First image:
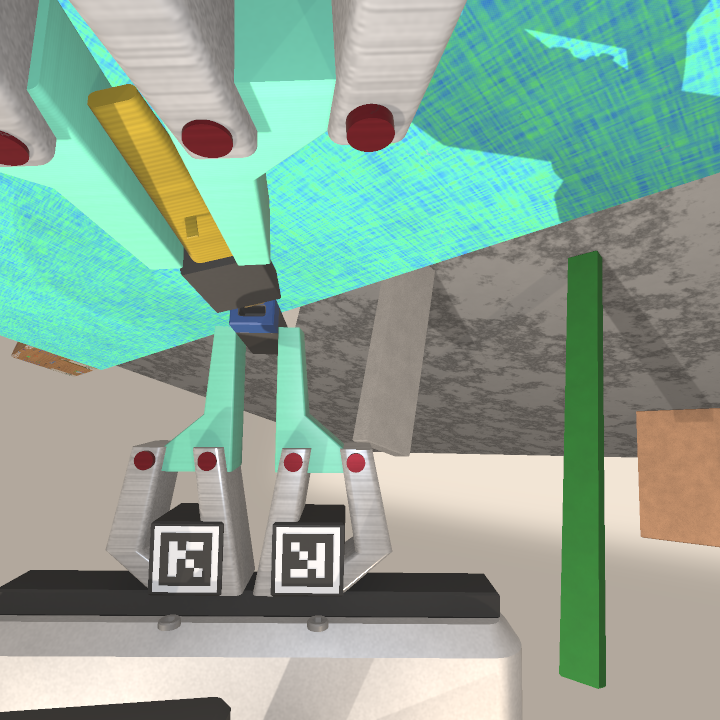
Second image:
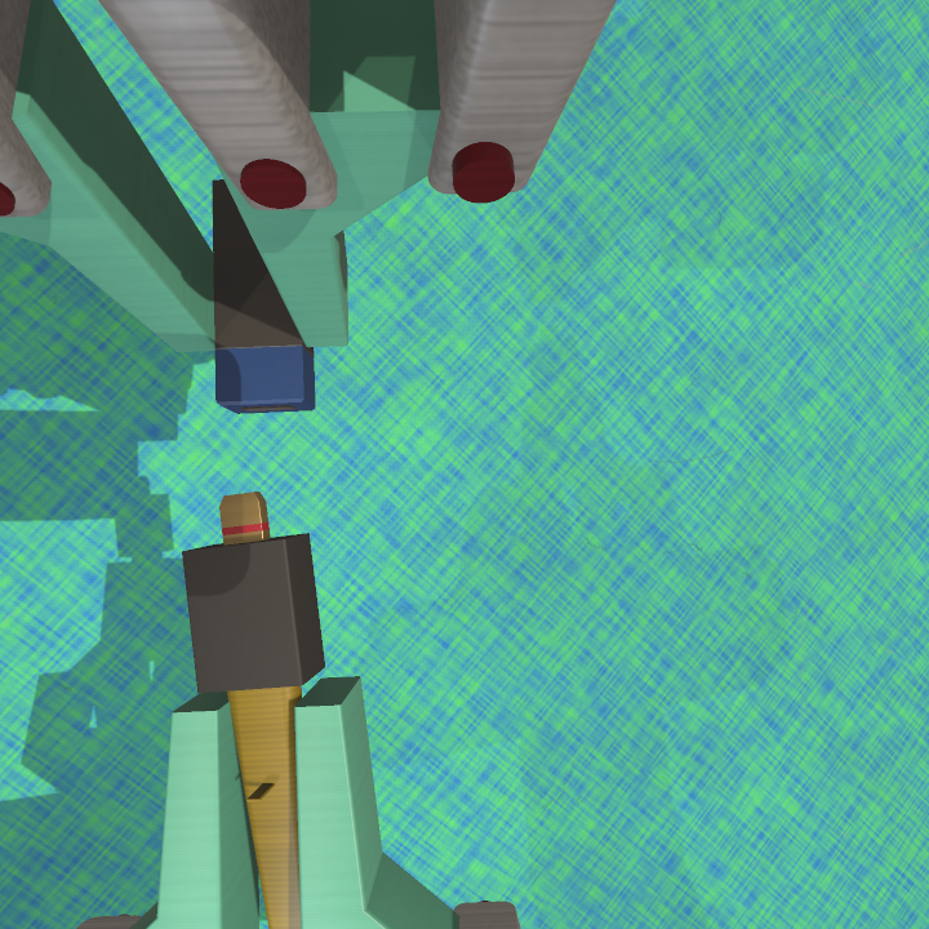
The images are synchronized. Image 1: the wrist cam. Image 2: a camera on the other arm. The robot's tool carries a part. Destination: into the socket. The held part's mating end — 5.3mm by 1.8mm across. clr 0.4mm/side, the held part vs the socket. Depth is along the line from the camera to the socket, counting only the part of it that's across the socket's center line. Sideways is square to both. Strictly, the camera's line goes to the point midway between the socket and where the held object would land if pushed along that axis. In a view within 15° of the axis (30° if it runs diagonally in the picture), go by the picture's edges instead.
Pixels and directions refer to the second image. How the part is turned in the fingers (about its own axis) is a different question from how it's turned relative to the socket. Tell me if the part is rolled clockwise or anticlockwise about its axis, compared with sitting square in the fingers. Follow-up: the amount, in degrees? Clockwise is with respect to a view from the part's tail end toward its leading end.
9.0 degrees anticlockwise
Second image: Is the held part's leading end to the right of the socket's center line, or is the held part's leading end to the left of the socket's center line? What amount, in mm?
3.4 mm left
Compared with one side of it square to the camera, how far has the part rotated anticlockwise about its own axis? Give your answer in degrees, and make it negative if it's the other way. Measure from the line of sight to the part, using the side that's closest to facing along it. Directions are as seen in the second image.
30.7
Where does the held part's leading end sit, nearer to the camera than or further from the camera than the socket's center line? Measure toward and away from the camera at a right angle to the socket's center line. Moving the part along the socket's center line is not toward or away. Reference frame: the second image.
nearer
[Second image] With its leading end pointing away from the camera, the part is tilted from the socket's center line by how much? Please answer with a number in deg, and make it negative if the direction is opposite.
-1.2
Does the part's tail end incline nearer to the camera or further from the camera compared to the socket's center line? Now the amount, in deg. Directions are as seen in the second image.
1.2 degrees further
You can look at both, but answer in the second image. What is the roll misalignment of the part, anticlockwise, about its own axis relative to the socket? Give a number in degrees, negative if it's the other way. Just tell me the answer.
13.2
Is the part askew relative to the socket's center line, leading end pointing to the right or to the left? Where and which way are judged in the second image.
left
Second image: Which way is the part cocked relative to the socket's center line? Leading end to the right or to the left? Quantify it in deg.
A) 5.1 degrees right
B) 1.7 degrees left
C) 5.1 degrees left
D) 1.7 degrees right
C
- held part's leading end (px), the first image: x=254, y=302
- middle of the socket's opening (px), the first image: x=251, y=310
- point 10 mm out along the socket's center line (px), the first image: x=242, y=294
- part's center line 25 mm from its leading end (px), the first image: x=212, y=241
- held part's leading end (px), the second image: x=241, y=493
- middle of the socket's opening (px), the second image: x=268, y=408
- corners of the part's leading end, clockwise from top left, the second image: x=223, y=496, x=254, y=491, x=259, y=491, x=229, y=495
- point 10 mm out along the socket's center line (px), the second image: x=270, y=487
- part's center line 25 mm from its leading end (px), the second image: x=265, y=700
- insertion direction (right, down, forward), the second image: [-0.05, -1.00, 0.08]
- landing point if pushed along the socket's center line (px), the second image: x=239, y=406
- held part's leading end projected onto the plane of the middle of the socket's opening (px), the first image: x=263, y=318
